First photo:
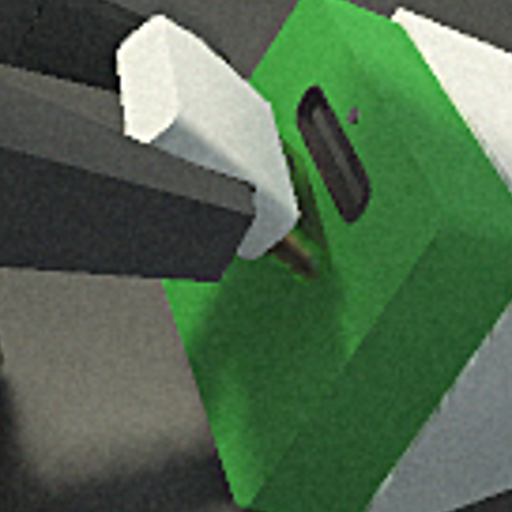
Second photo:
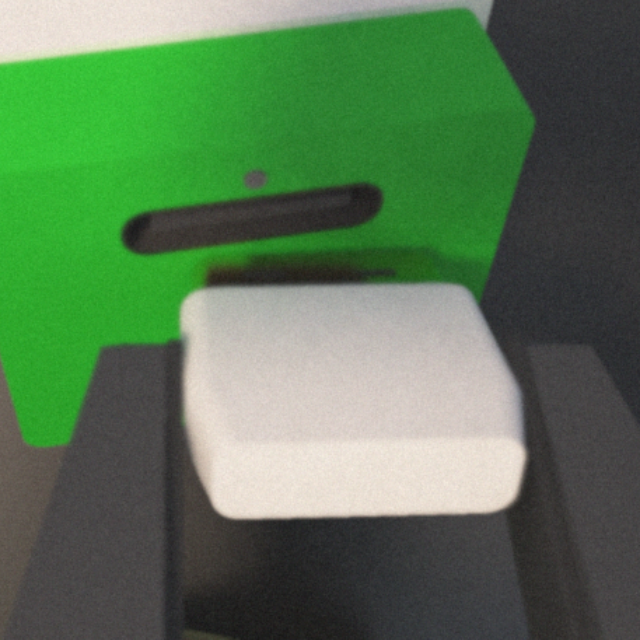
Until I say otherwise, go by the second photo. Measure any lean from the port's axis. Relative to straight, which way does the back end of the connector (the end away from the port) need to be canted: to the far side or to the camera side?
Far side
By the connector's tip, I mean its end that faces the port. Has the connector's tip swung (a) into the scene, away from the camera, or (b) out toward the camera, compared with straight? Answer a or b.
a
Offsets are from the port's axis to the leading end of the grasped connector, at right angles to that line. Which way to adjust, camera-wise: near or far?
Near.
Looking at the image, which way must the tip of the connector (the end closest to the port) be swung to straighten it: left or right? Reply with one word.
left
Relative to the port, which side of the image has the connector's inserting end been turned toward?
Right
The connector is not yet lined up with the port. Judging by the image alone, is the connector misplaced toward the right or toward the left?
Toward the right
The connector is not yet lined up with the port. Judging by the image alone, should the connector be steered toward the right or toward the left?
Toward the left
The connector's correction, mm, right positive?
-3.8 mm
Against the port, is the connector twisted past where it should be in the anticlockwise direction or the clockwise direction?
clockwise
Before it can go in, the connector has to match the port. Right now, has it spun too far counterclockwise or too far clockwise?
clockwise
